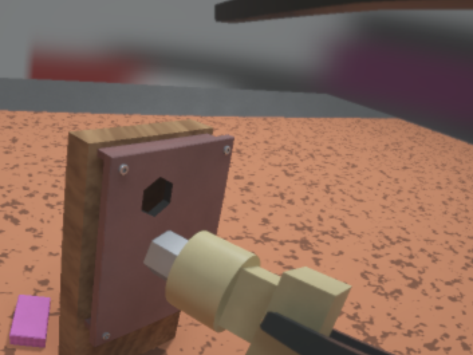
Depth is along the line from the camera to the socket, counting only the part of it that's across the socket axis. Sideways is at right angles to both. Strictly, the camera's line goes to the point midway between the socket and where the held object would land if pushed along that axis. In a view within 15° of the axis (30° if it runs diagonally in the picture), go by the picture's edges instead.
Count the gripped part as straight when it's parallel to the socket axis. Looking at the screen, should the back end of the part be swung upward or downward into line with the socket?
downward
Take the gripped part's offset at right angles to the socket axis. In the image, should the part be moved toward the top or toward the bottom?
Top
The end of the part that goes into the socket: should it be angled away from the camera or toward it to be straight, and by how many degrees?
Away from the camera, 4°
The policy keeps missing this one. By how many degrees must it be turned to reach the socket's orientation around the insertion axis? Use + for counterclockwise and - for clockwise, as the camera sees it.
19°
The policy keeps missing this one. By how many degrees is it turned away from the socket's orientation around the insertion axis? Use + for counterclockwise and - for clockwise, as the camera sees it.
-19°
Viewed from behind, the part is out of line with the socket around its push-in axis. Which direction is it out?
Clockwise
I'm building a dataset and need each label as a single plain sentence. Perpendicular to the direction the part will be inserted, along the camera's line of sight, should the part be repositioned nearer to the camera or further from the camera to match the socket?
It should be repositioned further from the camera.
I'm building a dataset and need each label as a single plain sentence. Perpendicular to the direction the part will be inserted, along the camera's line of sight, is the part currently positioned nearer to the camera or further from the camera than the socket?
It is positioned nearer to the camera.
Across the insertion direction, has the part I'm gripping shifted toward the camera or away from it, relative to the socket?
It has shifted toward the camera.
